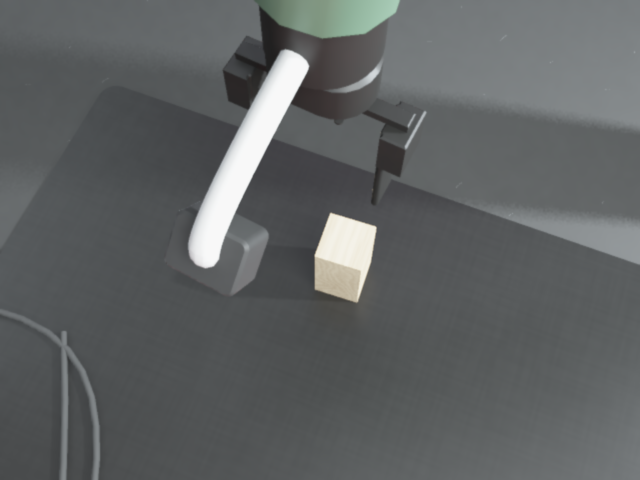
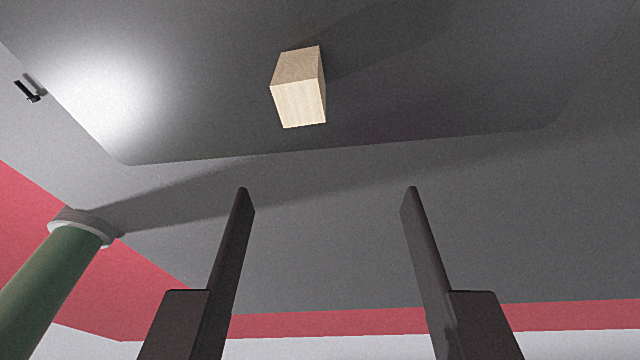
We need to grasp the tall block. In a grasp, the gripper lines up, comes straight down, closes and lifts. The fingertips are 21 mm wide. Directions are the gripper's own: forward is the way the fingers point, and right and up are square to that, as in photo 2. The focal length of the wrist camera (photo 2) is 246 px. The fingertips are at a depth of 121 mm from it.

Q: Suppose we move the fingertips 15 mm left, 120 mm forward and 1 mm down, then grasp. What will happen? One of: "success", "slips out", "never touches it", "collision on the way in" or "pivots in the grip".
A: success

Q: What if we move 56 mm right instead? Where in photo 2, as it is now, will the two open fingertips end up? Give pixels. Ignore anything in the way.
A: (364, 199) and (519, 198)

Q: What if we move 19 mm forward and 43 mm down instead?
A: (271, 218) and (382, 218)

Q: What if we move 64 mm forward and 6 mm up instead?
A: (269, 118) and (382, 117)

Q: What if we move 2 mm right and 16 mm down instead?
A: (262, 218) and (400, 218)
